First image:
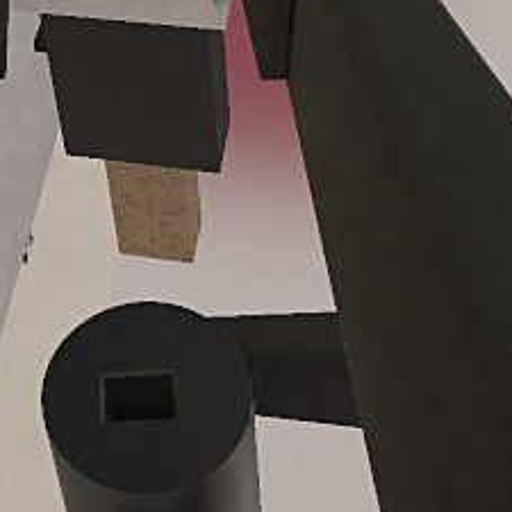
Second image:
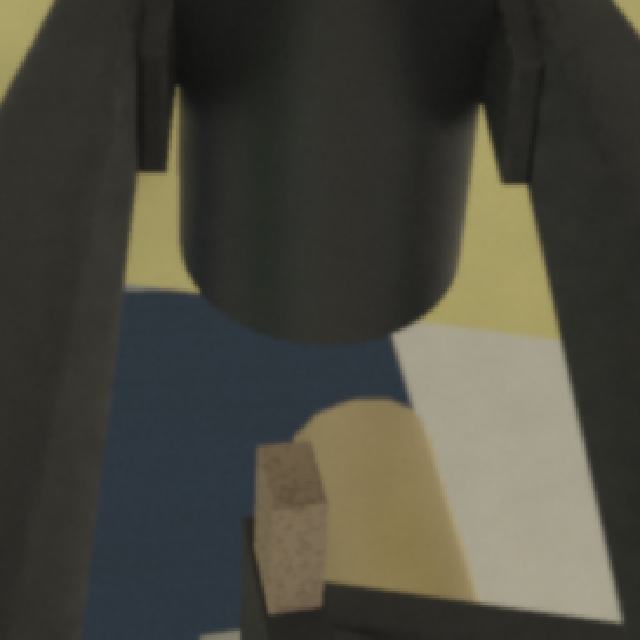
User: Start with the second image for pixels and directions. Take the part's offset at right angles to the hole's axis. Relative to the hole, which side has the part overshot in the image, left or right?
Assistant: Left
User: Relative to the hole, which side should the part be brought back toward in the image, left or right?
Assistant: Right
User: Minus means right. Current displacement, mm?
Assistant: 1.5 mm
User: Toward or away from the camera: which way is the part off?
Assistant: Toward the camera
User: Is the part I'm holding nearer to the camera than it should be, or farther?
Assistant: It's nearer than it should be.
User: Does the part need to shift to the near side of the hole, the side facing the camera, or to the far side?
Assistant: far
